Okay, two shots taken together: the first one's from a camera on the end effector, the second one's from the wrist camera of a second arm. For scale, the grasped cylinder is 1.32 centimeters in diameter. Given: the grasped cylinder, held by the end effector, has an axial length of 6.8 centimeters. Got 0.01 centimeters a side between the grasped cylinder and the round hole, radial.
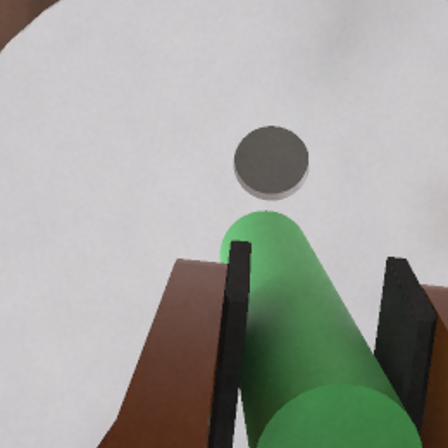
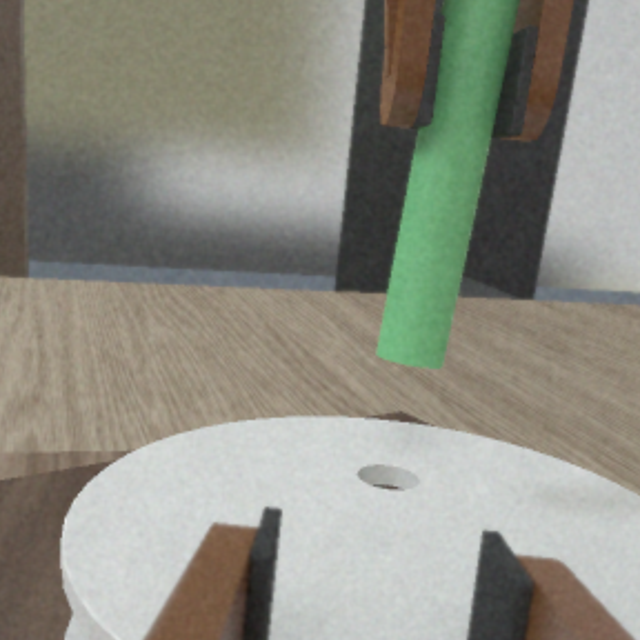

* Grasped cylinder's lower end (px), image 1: (264, 254)
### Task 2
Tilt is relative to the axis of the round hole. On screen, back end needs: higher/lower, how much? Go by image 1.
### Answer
Lower, 4°
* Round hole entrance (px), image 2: (388, 477)
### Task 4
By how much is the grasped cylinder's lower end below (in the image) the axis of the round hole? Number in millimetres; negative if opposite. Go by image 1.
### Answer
7.5
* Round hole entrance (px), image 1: (271, 163)
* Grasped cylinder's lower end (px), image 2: (409, 360)
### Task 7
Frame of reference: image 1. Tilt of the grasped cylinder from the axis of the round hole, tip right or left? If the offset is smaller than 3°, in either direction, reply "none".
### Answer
Left
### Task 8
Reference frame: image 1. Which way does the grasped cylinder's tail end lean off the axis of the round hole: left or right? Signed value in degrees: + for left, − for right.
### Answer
-5
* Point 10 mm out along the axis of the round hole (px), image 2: (394, 433)
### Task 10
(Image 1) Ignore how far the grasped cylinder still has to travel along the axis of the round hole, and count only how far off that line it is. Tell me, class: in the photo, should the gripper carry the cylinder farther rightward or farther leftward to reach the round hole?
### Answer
It should carry it farther rightward.
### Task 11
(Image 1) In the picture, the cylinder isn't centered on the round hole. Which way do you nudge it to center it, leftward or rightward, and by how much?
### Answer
Rightward, 1.3 mm
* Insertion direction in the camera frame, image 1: [0.00, -0.19, 0.98]
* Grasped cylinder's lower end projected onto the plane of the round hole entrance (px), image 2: (391, 491)
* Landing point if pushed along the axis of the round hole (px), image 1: (264, 204)
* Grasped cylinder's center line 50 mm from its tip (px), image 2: (463, 90)
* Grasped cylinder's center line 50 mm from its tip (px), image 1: (308, 380)
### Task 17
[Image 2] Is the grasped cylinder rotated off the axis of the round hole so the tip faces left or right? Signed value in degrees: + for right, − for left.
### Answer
-3
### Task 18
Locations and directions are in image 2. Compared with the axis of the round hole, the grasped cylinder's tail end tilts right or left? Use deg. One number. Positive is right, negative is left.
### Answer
3
